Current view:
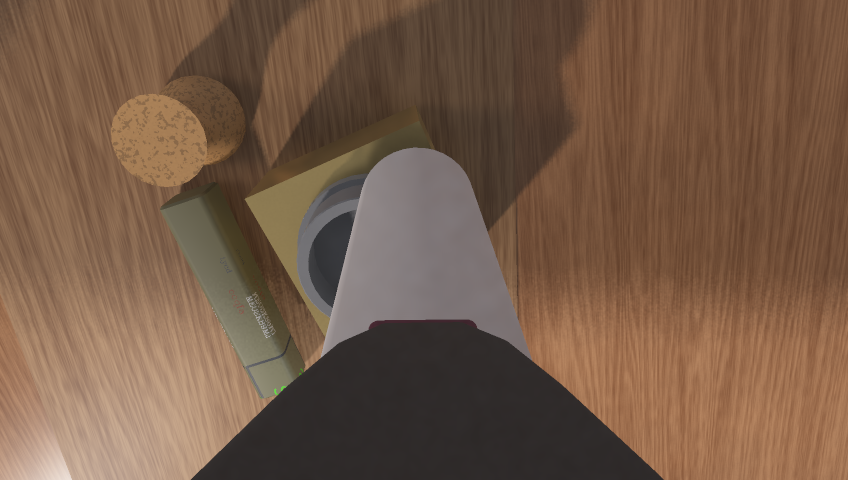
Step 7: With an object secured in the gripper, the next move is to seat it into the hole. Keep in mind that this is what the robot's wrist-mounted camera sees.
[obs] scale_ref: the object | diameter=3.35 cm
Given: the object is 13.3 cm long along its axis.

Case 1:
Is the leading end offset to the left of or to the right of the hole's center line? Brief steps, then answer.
Leading end at [417, 203], hole at [369, 266]
Gap along the axis ≈ 0.7 mm
Pushed straight in, it lands at [417, 202]
Its miss has a component of 46.4 px to the right
Scale that way ≈ 3.32 px/mm
Offset = 46.4 / 3.32 = 14.0 mm
Answer: right
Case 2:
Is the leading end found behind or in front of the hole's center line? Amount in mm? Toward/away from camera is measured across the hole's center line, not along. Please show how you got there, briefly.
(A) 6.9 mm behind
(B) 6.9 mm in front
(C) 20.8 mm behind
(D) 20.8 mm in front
Leading end at [417, 203], hole at [369, 266]
Gap along the axis ≈ 0.7 mm
Pushed straight in, it lands at [417, 202]
Its miss has a component of 64.6 px toward the viewer
Scale that way ≈ 3.1 px/mm
Offset = 64.6 / 3.1 = 20.8 mm
Answer: D
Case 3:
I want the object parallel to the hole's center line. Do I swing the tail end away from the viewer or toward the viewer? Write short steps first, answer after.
Leading end at [417, 203]
50 mm back along its center line: [420, 280]
If it were straight, that would be at [424, 274]
The difference has a component of 6.2 px away from the viewer
At about 4.27 px/mm, that's 6.2 / 4.27 = 1.5 mm
Its tail end leans asin(1.5 / 50) = 2° that way, so its leading end points toward the viewer
Answer: toward
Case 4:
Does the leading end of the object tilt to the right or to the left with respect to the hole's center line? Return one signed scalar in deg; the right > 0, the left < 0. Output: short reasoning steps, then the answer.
Leading end at [417, 203]
50 mm back along its center line: [420, 280]
If it were straight, that would be at [424, 274]
The difference has a component of 3.7 px to the left
At about 4.69 px/mm, that's 3.7 / 4.69 = 0.8 mm
Its tail end leans asin(0.8 / 50) = 1° that way, so its leading end points to the right
Answer: +1
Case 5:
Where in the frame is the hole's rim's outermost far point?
[369, 319]
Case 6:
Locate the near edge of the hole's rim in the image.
[369, 208]
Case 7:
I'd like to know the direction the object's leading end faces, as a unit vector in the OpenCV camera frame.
[-0.03, -0.39, 0.92]
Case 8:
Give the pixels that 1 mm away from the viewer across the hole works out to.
3.0
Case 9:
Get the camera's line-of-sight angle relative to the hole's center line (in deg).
24°
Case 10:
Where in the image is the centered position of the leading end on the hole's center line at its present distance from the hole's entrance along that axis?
[369, 267]
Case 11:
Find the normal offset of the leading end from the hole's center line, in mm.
25.1 mm
